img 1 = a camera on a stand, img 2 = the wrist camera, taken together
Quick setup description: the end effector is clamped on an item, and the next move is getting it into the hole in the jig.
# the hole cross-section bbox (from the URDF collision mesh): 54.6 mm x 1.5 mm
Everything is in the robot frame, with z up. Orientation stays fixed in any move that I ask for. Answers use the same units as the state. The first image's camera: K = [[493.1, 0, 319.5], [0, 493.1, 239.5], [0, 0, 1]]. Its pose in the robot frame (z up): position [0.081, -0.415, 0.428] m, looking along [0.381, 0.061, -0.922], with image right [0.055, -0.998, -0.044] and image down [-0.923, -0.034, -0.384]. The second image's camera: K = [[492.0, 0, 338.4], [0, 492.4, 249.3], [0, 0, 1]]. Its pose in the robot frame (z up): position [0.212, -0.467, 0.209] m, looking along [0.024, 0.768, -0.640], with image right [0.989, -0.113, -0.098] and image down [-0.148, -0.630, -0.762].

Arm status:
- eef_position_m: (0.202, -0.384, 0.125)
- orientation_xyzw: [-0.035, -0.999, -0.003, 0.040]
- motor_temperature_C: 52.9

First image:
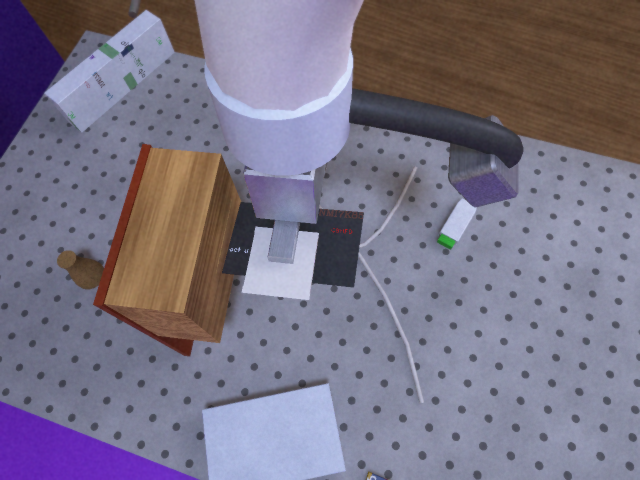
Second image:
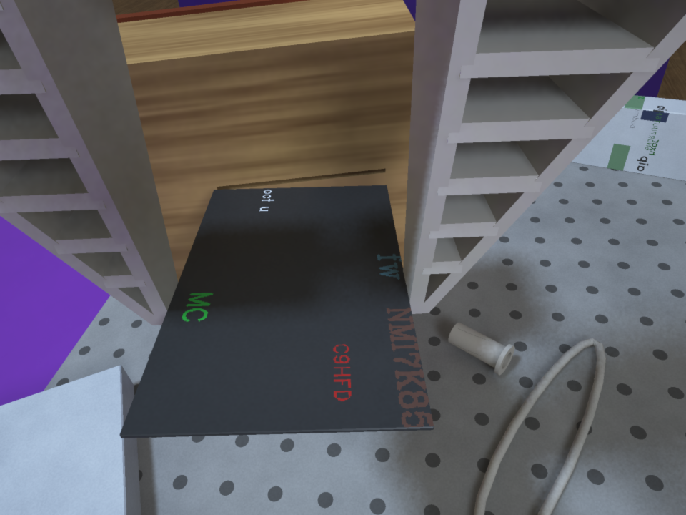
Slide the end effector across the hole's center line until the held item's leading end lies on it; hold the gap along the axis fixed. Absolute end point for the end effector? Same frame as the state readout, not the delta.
(0.202, -0.384, 0.125)

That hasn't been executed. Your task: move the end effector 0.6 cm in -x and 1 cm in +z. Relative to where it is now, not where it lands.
(-0.006, 0.000, 0.010)
